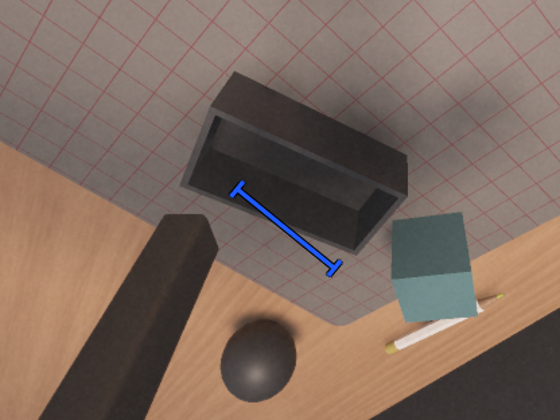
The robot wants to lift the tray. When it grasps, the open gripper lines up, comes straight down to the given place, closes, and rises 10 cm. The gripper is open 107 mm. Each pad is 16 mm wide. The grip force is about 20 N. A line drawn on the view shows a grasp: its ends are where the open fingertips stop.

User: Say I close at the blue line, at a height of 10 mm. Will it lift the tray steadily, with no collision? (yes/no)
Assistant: no
